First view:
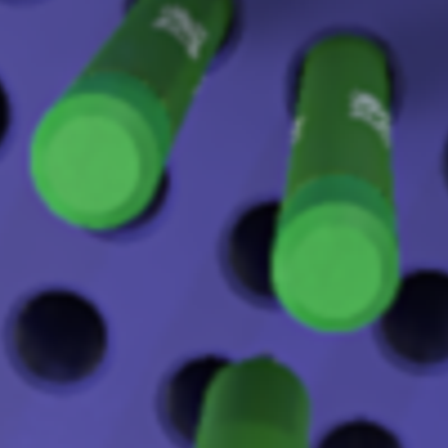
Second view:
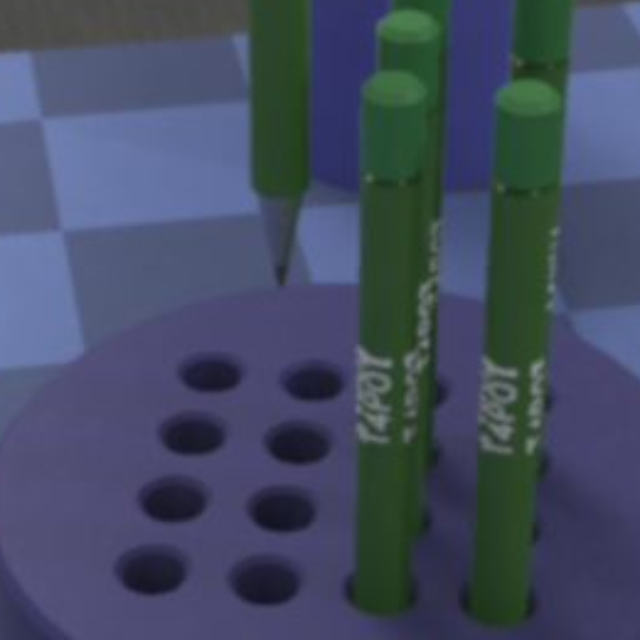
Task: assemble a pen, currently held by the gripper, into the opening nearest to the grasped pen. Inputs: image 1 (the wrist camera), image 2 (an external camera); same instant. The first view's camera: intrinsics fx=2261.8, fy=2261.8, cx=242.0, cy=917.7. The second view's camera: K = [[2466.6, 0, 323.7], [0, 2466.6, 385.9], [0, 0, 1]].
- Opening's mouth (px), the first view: (275, 251)
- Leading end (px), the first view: (266, 355)
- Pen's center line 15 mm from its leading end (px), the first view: (258, 410)
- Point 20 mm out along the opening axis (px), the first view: (267, 303)
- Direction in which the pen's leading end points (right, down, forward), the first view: [0.05, -0.47, 0.88]
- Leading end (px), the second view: (281, 286)
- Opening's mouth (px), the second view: (284, 508)
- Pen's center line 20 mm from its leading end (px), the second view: (279, 144)
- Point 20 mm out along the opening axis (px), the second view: (283, 384)
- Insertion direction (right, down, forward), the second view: [0.00, 0.81, 0.58]
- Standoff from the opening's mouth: 35.3 mm
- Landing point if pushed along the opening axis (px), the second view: (282, 511)
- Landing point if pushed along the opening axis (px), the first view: (281, 255)
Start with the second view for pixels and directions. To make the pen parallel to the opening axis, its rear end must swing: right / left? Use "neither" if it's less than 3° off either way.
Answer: neither
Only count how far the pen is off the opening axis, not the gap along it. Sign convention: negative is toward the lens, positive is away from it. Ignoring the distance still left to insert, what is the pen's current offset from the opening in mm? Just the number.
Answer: -0.6
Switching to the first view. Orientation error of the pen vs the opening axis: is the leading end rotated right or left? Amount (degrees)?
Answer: 0°
